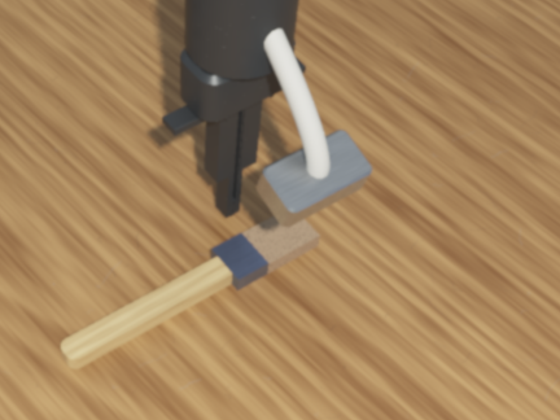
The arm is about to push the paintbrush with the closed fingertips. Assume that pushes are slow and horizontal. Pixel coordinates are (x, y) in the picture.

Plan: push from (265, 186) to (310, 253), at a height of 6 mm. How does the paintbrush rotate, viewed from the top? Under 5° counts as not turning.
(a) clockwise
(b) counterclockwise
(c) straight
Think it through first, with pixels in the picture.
In the picture, it goes mostly down.
The center of mass is at (207, 279).
The push's line passes right of the center of mass.
Pushing down, right of the center of mass, turns it clockwise.
Answer: a
